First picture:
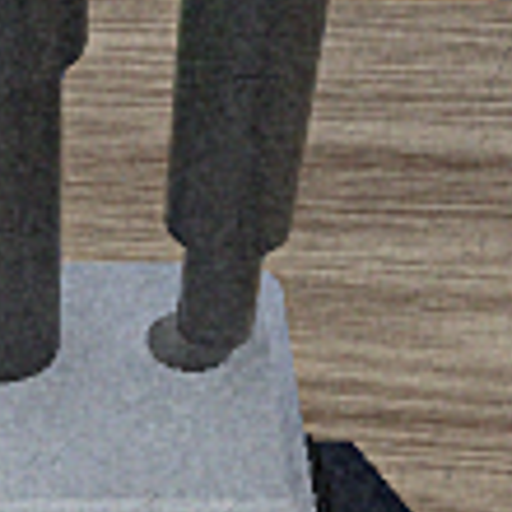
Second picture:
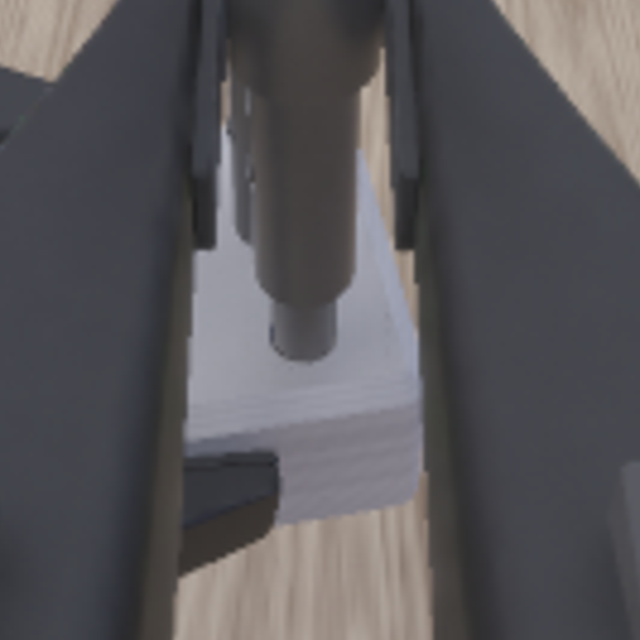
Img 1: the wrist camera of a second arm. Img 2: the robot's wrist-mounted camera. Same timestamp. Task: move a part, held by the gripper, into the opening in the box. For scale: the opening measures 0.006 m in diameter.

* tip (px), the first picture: (214, 326)
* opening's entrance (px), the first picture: (190, 340)
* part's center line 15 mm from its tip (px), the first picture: (237, 141)
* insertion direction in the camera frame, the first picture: [0.00, 0.64, 0.77]
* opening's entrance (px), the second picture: (303, 333)
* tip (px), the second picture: (304, 337)
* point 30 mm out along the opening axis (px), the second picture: (304, 82)
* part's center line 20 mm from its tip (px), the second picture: (304, 176)
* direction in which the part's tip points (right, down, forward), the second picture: [0.00, 0.76, 0.66]
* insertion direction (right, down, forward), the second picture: [0.00, 0.76, 0.66]
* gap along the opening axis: 1.6 mm
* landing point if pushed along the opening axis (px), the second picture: (304, 348)
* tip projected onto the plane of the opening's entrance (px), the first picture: (212, 343)
